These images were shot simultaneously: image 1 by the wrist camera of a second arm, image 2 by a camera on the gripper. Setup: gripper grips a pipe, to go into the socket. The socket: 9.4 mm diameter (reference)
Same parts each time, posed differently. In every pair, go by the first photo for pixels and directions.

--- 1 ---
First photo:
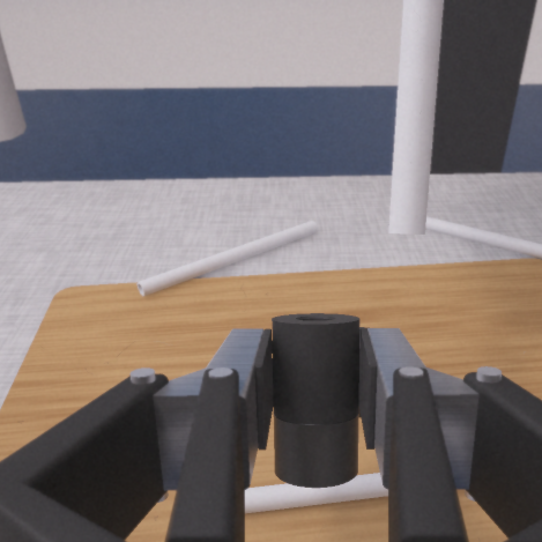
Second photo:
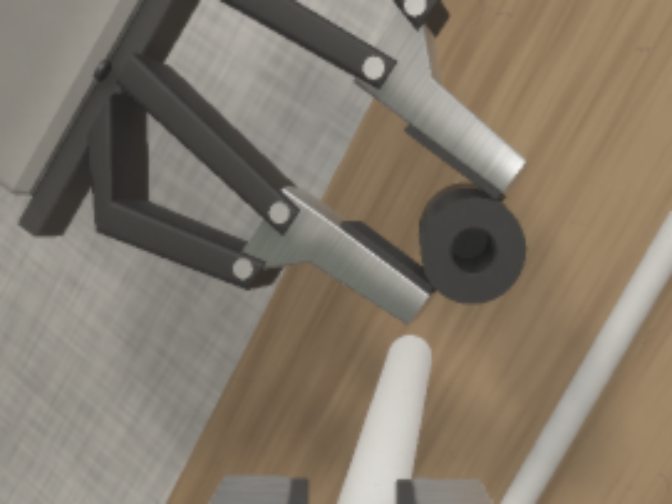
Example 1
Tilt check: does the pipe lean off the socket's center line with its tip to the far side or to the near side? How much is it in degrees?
far side, 3°
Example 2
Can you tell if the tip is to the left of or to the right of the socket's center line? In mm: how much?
right, 23.1 mm
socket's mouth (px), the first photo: (315, 318)

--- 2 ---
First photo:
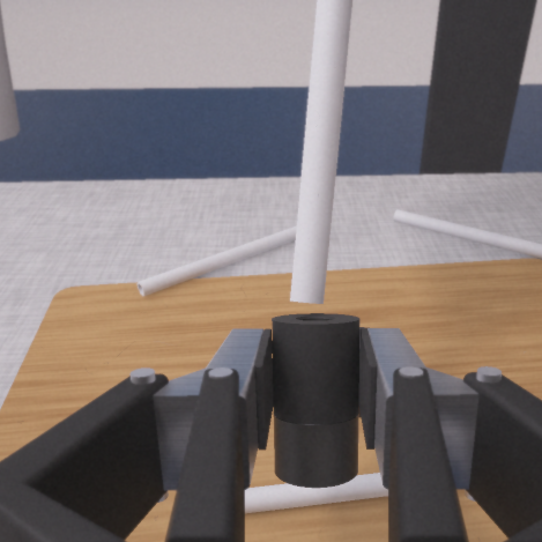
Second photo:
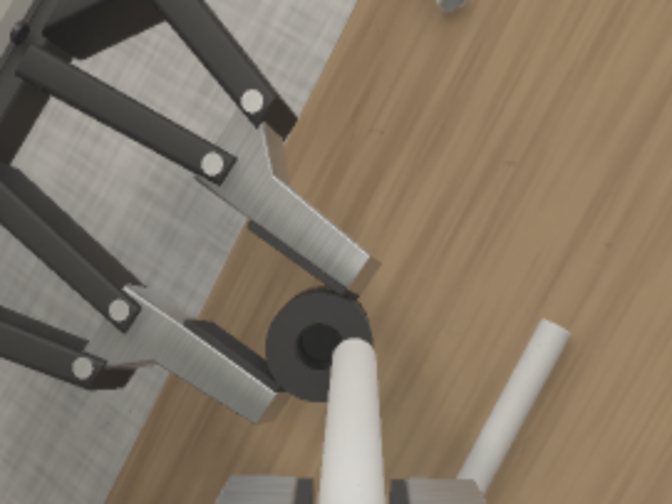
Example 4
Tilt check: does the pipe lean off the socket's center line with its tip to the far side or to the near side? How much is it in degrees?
near side, 4°
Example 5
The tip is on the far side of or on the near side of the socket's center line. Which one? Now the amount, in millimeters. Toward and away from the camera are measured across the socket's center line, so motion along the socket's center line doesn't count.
far side, 7.3 mm
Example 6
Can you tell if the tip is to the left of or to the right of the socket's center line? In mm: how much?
left, 2.4 mm
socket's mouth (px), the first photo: (315, 318)

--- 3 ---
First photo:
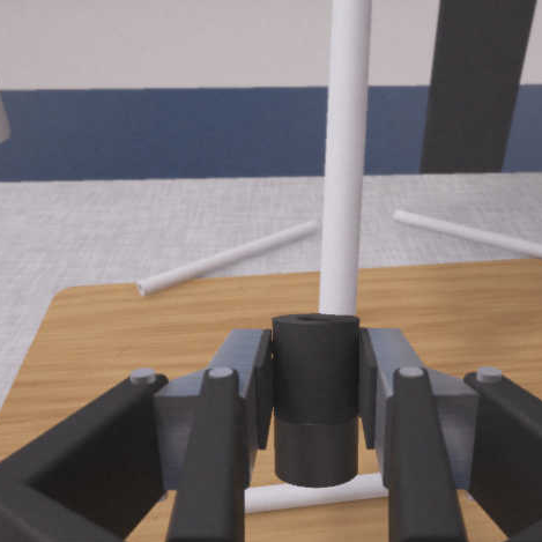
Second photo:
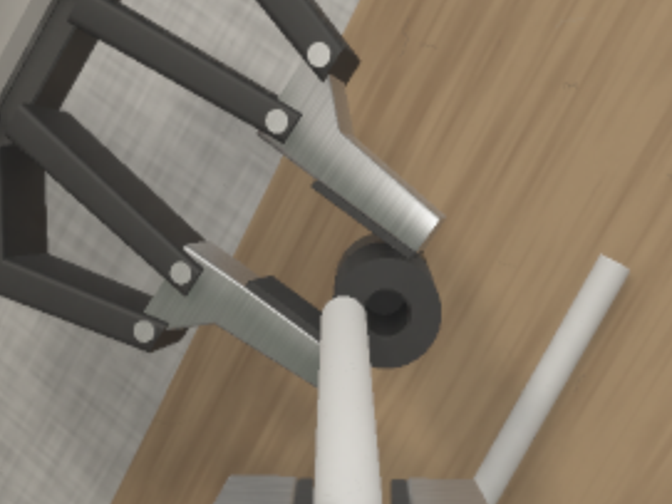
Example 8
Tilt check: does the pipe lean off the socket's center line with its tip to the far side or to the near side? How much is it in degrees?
near side, 3°
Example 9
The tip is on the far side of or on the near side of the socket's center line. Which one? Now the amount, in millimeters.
near side, 6.9 mm
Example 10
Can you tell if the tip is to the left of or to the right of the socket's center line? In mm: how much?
right, 5.5 mm
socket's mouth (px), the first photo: (315, 318)

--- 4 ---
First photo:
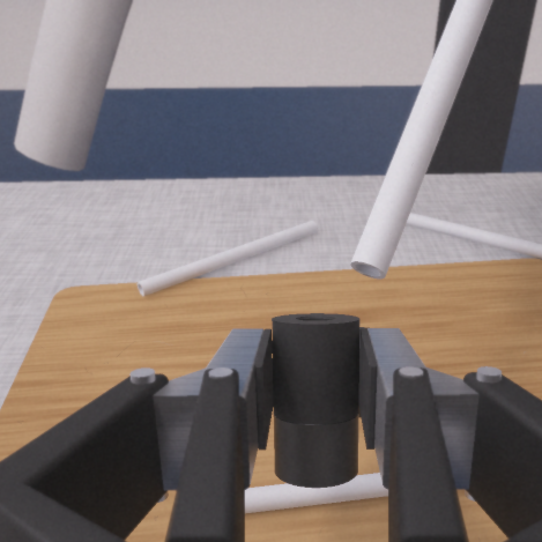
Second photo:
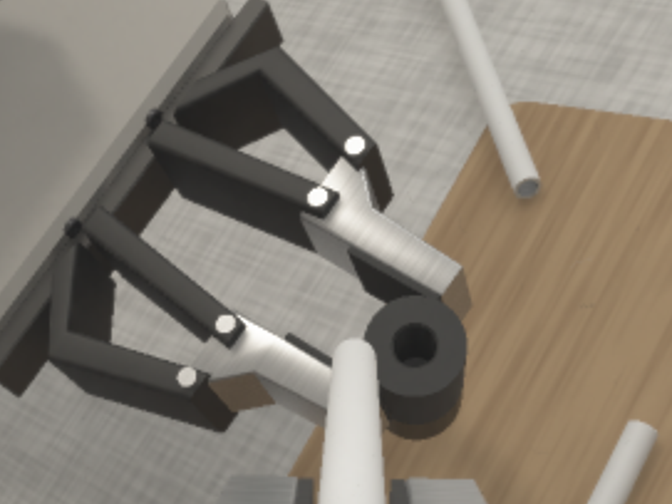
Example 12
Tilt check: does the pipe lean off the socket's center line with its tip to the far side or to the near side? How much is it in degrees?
near side, 21°
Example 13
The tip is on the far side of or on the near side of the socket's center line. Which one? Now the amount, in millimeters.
near side, 5.7 mm
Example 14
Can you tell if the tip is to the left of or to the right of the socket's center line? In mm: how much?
right, 13.2 mm
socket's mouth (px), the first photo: (315, 318)

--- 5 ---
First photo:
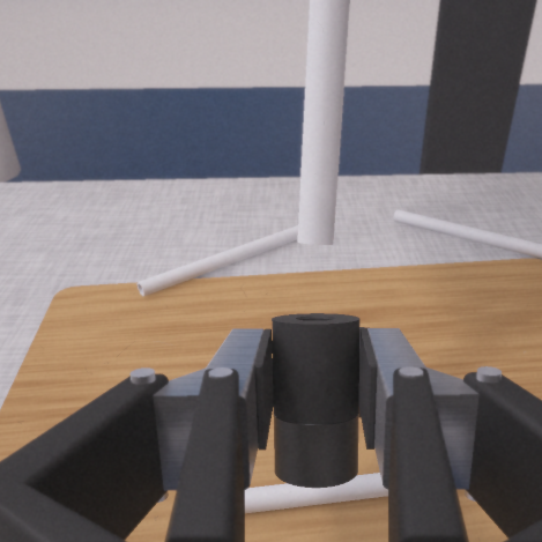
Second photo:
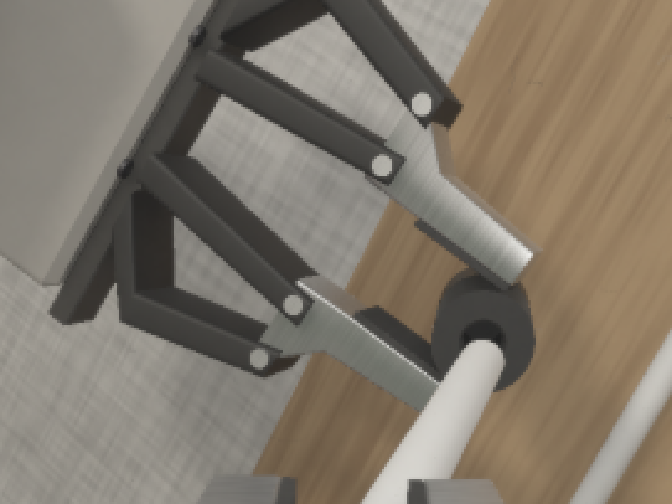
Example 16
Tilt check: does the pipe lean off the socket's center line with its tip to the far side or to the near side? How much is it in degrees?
far side, 6°
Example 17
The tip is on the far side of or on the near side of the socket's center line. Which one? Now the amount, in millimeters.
0.0 mm
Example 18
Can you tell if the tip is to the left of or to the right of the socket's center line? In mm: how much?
0.0 mm
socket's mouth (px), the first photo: (315, 318)
